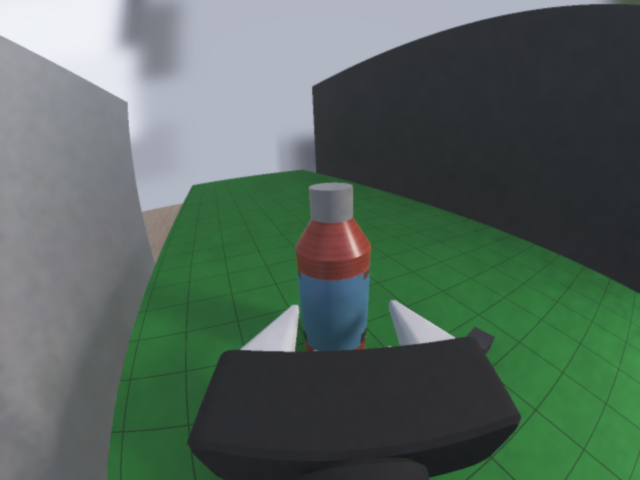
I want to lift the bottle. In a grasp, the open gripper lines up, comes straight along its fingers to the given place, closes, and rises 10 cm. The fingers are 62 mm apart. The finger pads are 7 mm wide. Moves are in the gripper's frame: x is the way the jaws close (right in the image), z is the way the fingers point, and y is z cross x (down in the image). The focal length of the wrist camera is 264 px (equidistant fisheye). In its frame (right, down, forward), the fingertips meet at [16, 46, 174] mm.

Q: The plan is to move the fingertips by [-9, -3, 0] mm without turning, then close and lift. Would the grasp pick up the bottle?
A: No

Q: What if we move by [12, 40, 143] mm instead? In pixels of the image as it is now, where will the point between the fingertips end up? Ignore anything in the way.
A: [345, 264]

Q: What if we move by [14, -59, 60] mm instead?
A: [355, 200]
